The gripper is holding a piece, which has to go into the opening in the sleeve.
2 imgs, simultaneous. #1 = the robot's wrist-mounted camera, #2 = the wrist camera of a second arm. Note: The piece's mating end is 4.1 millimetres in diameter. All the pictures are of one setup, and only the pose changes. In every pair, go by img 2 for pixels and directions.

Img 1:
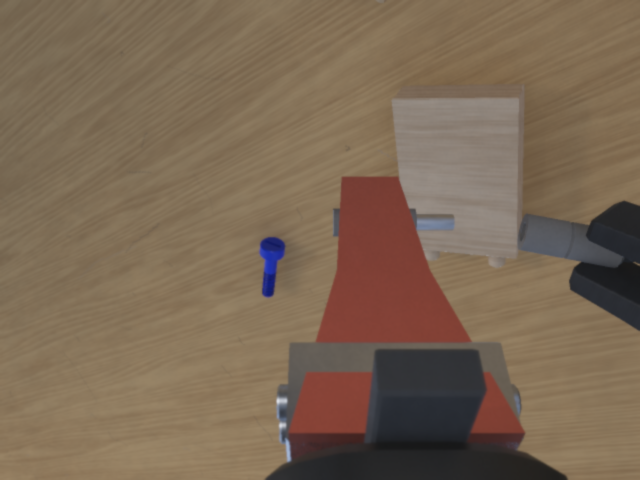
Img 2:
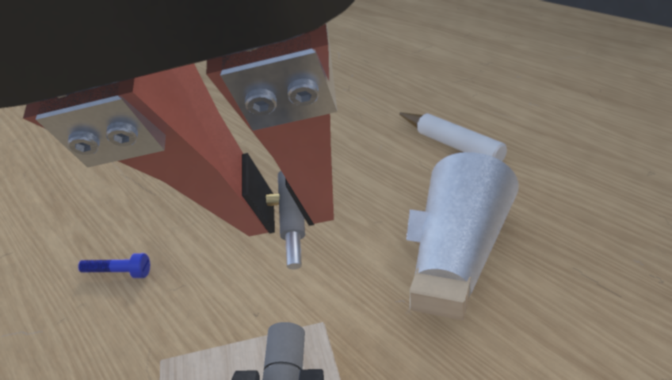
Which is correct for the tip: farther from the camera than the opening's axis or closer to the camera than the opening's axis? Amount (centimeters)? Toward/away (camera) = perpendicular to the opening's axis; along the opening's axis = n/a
closer, 0.36 cm
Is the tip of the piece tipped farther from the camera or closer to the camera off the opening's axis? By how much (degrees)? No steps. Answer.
farther, 10°
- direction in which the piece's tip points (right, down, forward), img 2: [0.09, 0.84, -0.54]

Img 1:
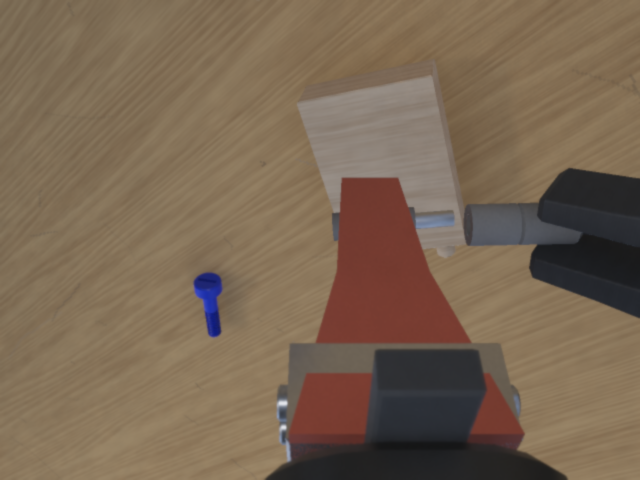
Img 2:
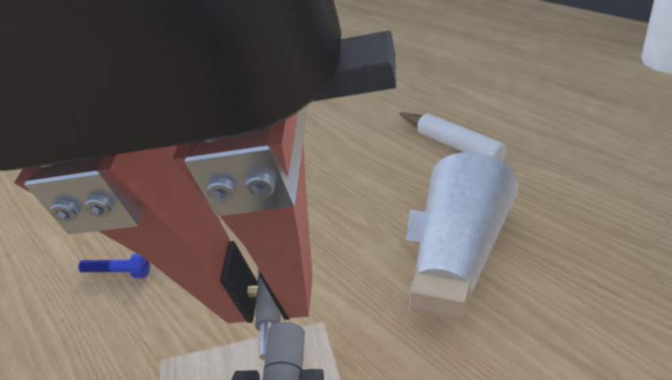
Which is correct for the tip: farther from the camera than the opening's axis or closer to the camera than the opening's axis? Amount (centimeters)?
farther, 1.44 cm
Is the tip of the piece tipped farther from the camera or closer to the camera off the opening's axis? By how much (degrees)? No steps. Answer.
closer, 1°
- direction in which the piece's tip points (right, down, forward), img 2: [0.05, 0.71, -0.70]

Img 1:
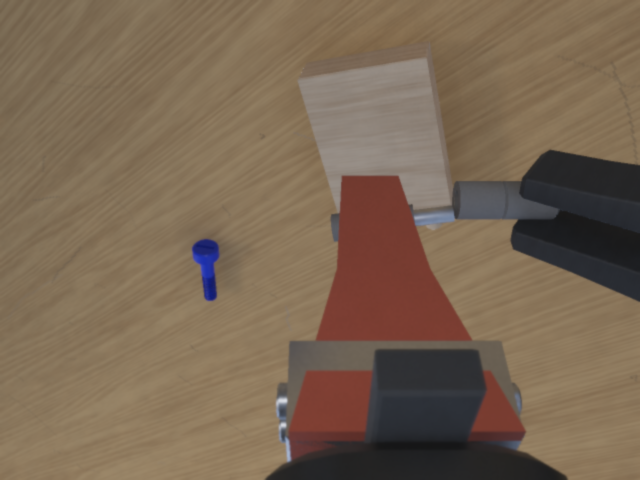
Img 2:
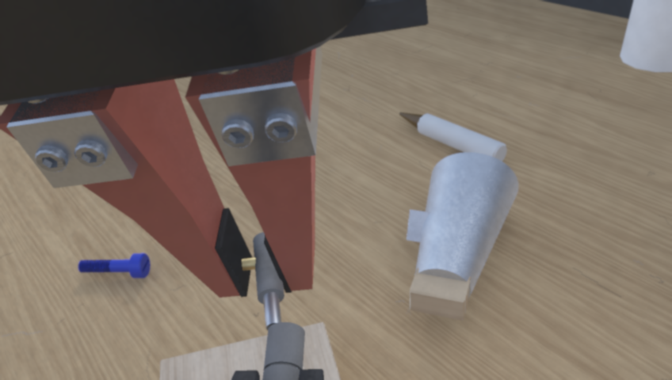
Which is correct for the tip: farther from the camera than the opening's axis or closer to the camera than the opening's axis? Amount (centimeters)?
closer, 0.08 cm
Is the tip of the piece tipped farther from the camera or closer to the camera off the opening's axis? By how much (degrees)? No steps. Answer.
closer, 4°
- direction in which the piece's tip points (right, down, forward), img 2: [0.16, 0.68, -0.72]
